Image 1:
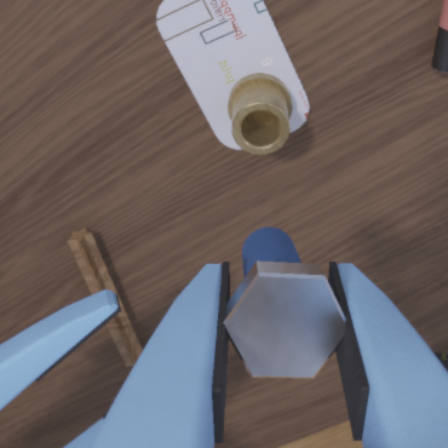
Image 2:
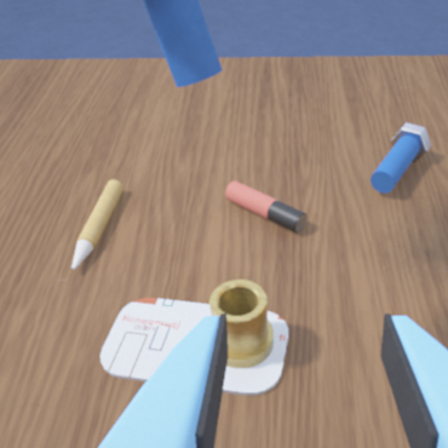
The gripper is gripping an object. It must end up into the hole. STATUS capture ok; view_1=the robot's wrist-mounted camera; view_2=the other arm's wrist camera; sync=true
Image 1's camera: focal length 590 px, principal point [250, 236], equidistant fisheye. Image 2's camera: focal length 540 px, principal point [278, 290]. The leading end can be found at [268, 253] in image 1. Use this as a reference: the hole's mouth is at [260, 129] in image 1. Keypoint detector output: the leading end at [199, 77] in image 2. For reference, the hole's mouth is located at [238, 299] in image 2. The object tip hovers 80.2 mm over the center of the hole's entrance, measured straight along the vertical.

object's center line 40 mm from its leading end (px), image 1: [284, 316]
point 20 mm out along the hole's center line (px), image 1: [261, 156]
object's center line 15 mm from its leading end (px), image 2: [176, 15]
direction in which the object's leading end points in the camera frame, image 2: [0.30, 0.81, 0.51]
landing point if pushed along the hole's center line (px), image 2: [225, 291]
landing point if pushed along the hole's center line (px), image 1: [262, 113]

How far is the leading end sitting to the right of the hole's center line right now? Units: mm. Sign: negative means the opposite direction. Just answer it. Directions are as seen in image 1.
+0.8

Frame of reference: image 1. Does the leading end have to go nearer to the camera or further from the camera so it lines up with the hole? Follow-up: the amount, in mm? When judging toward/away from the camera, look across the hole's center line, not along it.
further, 6.3 mm

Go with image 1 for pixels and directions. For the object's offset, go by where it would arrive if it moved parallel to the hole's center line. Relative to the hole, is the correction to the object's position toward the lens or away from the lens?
Away from the lens

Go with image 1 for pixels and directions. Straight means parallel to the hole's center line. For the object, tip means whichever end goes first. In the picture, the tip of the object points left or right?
left

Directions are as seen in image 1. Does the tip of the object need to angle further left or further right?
Further right

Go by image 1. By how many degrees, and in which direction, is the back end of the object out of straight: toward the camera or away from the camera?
22°, toward the camera
